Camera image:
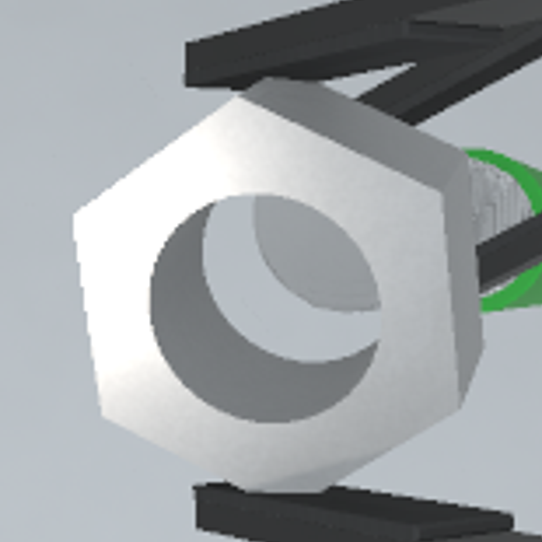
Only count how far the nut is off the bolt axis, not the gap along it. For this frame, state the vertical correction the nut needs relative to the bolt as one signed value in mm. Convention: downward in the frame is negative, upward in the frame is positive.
+5.6 mm
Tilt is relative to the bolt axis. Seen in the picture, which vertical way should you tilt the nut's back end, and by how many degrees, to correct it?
Up, 15.0°
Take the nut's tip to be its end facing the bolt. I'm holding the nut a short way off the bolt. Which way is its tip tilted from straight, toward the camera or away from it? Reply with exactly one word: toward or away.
away
